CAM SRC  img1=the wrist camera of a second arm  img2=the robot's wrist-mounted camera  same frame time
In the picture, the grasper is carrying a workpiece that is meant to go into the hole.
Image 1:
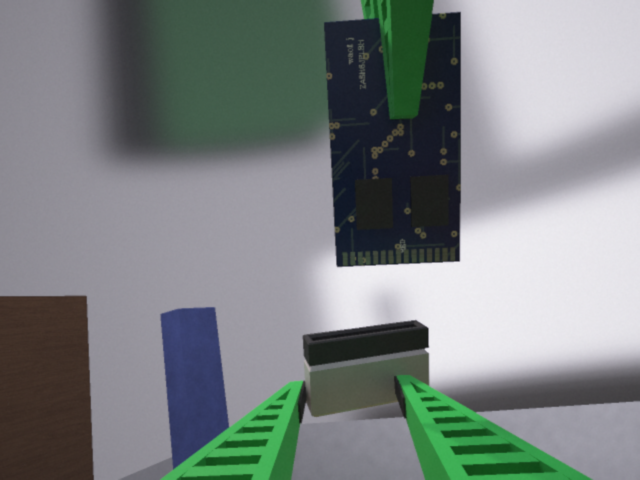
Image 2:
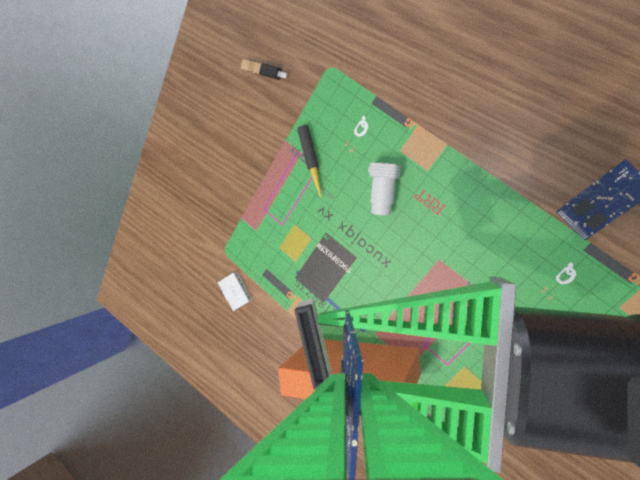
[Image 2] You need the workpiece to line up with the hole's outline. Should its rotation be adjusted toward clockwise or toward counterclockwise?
It should be adjusted toward counterclockwise.

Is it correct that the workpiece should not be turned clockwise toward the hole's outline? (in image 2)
Yes

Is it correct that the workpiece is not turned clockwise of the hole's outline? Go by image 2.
No

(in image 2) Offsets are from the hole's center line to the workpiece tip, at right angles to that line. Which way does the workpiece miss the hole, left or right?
right

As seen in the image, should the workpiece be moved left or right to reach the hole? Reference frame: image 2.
Left

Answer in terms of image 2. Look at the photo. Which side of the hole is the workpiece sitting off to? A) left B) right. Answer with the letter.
B

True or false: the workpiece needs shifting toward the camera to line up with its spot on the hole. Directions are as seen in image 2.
False

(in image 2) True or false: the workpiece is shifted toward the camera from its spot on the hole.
True

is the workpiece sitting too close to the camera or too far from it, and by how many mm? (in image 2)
too close to the camera, 9 mm

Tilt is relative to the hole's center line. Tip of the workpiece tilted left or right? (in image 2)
Left

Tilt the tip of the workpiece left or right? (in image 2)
Right

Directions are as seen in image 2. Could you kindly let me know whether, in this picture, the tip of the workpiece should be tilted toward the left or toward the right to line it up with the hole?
The tip should be tilted toward the right.

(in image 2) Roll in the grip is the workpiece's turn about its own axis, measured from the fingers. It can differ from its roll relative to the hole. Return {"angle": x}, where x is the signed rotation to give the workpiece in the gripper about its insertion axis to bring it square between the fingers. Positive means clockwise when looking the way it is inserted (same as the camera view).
{"angle": -7}

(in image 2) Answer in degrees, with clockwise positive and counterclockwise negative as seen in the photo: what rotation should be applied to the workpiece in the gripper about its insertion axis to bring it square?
-7°

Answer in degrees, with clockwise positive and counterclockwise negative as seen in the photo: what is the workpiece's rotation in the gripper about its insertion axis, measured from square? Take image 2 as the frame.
+7°
